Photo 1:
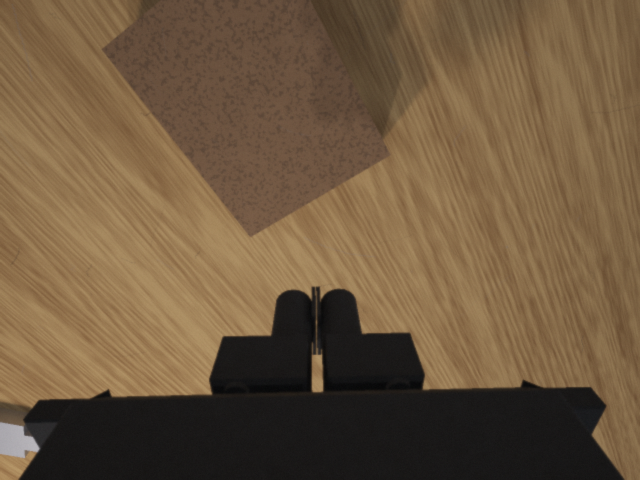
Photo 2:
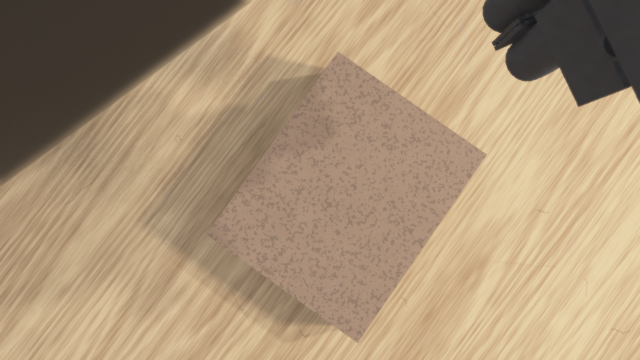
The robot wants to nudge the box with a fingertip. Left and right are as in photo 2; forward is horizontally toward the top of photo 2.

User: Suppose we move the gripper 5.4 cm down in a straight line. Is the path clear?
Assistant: Yes.
